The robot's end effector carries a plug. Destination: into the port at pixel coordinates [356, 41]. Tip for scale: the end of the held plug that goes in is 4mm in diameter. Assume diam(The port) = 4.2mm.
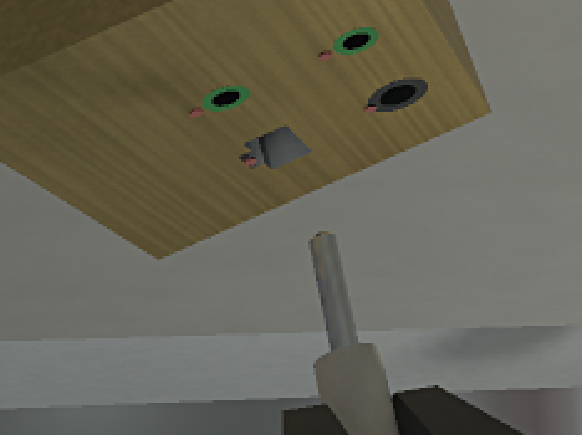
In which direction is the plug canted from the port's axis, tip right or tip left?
right
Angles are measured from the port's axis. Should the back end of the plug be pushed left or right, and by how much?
Right, 4°
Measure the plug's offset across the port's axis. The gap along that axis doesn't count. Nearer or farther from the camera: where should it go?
nearer
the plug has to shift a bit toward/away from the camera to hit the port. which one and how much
toward, 14.8 mm
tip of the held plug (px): (321, 235)
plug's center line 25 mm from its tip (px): (357, 408)
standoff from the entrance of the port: 20.6 mm
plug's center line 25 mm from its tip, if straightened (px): (369, 406)
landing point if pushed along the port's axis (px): (287, 113)
